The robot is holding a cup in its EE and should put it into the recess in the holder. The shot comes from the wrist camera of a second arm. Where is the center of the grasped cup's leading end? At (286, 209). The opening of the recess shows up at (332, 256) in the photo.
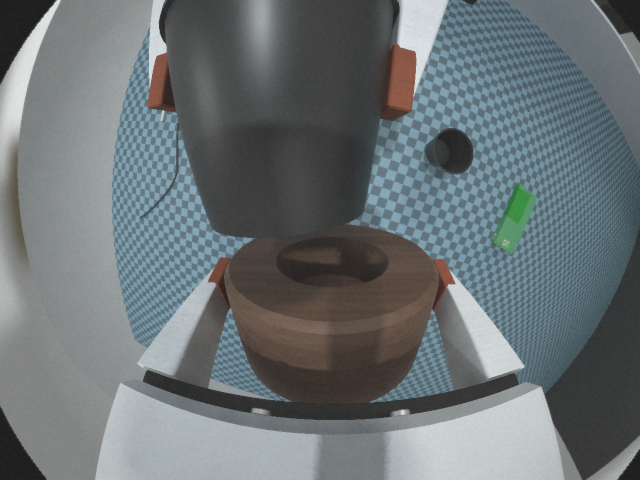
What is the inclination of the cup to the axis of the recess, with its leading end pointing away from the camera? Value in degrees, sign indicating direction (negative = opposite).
+0.6

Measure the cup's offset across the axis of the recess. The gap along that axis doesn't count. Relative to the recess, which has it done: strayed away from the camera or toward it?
toward

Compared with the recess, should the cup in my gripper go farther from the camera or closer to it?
It should go farther from the camera.

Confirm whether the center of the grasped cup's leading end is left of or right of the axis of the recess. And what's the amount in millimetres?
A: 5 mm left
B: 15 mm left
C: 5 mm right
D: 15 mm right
B

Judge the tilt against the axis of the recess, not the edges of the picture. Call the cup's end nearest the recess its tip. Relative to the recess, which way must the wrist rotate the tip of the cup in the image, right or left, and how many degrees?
Left, 2.6 degrees

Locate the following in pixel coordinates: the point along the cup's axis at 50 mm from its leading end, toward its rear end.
(278, 38)

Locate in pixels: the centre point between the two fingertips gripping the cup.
(267, 101)

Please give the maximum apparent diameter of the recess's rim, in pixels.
113 px

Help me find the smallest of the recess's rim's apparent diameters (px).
50 px

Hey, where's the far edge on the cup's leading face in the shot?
(293, 195)

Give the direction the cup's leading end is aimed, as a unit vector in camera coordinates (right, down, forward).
[0.04, 0.92, 0.40]

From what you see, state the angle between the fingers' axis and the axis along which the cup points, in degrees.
9.0°

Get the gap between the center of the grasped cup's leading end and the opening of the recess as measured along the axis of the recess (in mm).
27 mm

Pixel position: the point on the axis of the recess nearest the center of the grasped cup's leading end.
(332, 193)

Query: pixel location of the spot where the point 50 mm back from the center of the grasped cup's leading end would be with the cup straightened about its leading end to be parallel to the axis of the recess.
(287, 38)

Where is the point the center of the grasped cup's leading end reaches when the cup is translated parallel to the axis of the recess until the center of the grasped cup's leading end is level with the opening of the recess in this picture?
(292, 290)
